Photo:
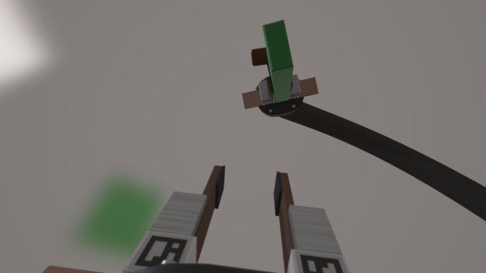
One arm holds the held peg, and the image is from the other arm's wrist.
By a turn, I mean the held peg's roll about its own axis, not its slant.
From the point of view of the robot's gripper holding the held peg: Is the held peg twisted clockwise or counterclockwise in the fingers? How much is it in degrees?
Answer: 0°
